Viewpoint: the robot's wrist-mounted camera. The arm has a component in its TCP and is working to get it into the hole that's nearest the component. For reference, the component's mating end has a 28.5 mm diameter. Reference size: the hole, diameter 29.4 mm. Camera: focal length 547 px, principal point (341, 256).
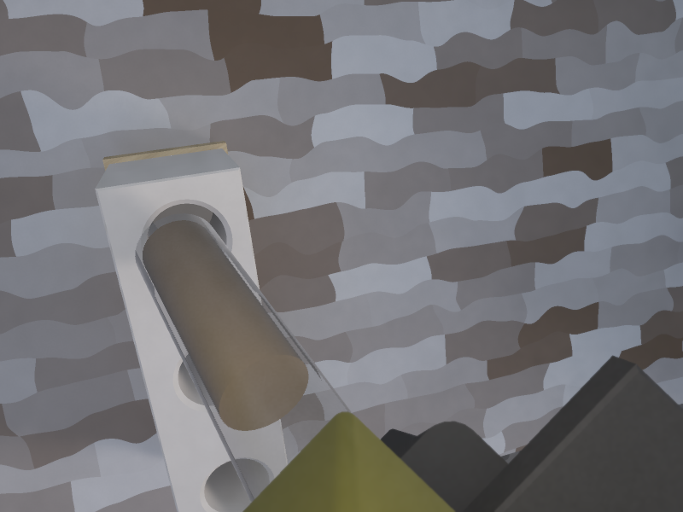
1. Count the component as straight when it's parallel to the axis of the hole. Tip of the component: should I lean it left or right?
Right.
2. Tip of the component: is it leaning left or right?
Left.
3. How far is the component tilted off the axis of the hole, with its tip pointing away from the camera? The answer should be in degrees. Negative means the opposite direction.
-16
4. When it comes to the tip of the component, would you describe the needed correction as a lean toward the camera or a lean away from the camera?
Away
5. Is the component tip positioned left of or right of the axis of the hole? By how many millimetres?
Left, 4 mm
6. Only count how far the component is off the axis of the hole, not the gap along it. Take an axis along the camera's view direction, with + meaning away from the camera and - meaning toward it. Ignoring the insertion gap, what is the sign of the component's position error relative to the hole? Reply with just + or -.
-
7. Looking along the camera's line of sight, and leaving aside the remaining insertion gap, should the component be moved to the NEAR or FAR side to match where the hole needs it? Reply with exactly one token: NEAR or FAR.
FAR
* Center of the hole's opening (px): (187, 242)
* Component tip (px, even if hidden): (177, 249)
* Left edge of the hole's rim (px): (147, 248)
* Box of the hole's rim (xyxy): [146, 204, 227, 279]
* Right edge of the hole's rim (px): (227, 237)
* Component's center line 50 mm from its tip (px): (229, 334)
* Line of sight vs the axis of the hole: 16°
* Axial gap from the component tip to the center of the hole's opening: 16 mm
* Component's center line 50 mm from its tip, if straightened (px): (183, 302)
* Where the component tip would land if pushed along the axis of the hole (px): (175, 237)
